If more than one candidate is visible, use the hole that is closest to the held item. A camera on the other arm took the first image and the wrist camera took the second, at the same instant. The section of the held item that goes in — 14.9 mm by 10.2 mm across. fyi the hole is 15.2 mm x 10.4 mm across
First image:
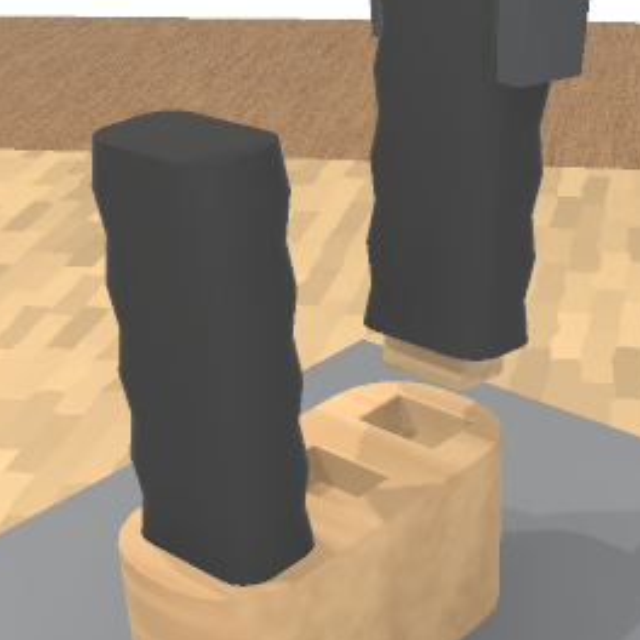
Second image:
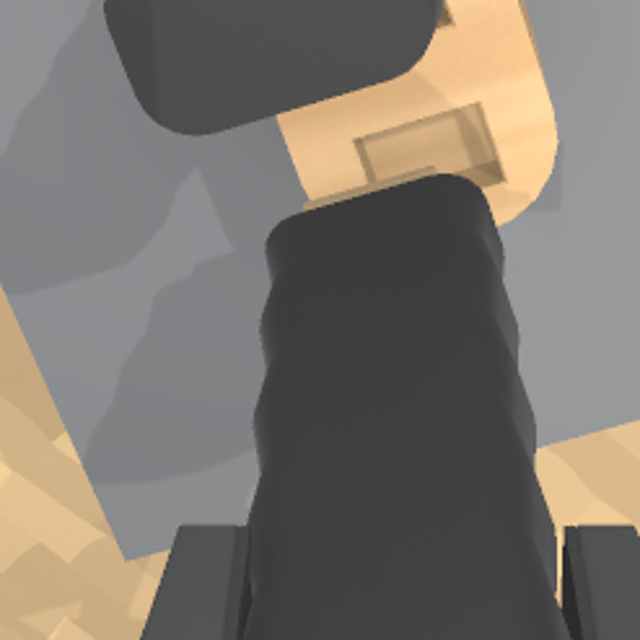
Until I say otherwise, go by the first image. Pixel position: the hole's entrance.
(415, 419)
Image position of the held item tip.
(442, 370)
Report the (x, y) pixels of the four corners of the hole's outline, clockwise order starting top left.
(357, 417), (399, 392), (474, 420), (432, 447)
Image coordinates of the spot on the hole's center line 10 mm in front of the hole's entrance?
(414, 362)
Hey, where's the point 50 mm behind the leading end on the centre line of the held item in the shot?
(463, 30)
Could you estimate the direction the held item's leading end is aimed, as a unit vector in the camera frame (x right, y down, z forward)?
[-0.04, 0.91, 0.41]
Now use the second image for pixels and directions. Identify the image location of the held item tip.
(383, 219)
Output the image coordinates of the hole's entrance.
(429, 162)
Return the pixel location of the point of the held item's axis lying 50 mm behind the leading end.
(405, 599)
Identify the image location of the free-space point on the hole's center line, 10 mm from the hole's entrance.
(431, 203)
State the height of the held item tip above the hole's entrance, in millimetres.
10 mm
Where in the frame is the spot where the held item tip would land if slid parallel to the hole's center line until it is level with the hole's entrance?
(384, 175)
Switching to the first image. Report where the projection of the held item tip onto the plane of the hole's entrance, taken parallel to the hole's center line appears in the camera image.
(442, 430)
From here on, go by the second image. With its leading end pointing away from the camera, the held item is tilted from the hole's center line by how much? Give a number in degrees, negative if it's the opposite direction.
-6
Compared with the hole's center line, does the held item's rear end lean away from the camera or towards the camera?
away
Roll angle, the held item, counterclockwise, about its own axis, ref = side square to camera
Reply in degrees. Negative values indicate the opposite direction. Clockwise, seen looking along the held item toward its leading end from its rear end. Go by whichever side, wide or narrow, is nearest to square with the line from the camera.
15
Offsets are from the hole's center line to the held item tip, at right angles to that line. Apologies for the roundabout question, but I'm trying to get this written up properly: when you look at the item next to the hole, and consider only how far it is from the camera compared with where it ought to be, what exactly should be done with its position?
Move it closer to the camera
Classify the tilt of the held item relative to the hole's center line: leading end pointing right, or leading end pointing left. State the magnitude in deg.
left, 2°
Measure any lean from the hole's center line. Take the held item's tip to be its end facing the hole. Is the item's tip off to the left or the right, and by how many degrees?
The left, 2°
